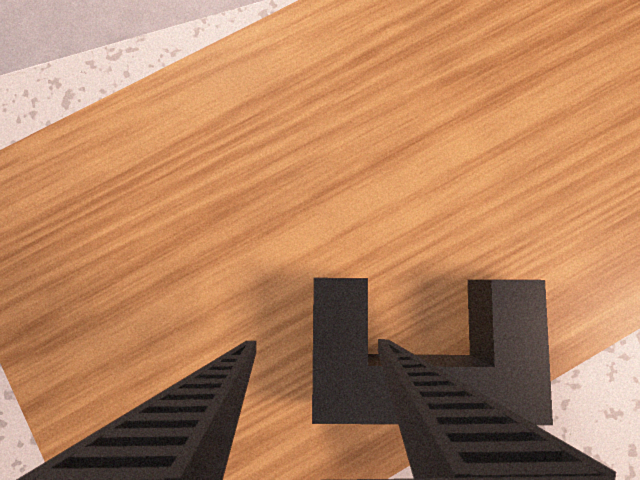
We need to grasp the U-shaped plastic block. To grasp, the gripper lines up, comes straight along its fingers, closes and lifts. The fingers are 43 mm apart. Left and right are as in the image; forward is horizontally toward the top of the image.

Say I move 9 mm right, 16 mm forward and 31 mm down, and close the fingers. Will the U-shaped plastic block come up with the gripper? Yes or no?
No

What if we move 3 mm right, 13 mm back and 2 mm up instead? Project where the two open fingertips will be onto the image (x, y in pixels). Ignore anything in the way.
[263, 385] and [387, 384]

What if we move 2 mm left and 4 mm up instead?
[247, 347] and [372, 345]

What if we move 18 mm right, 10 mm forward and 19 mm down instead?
[308, 312] and [413, 311]

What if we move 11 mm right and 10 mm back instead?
[286, 374] and [408, 372]
